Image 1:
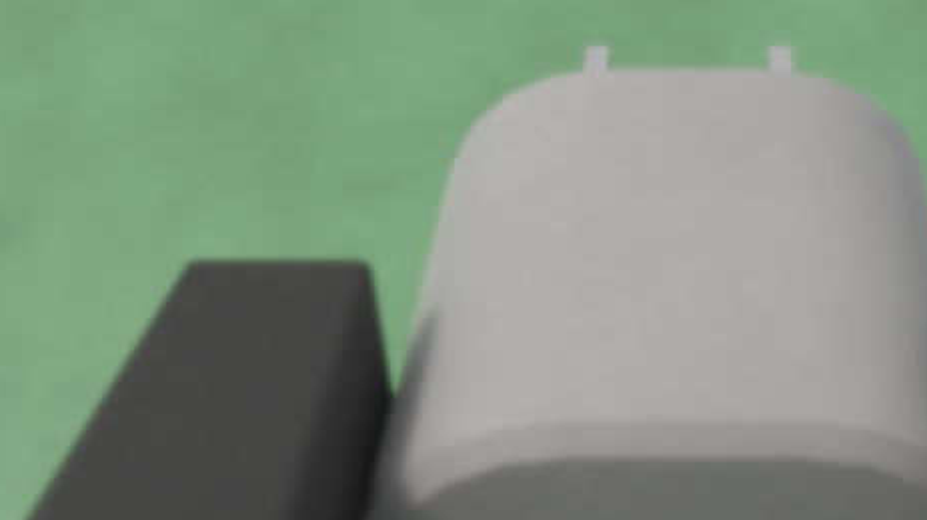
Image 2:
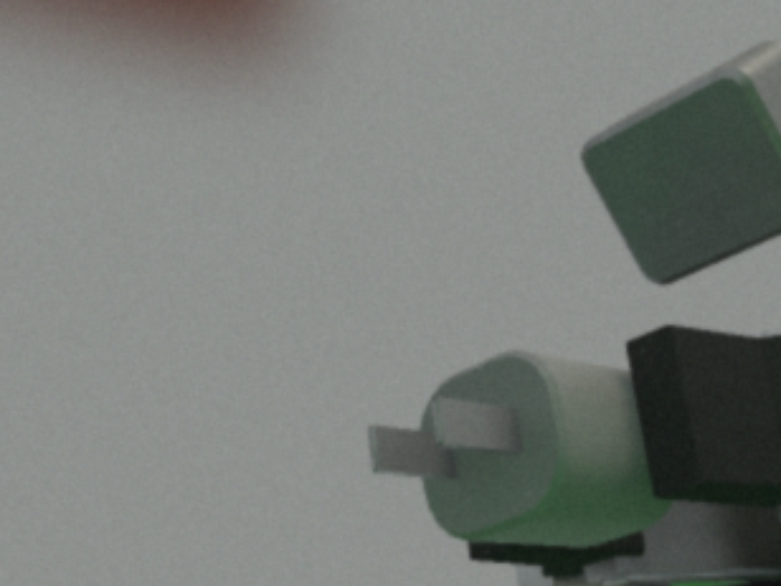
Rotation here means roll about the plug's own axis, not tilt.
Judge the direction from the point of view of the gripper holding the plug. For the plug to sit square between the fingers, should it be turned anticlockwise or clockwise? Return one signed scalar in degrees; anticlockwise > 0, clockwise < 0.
0
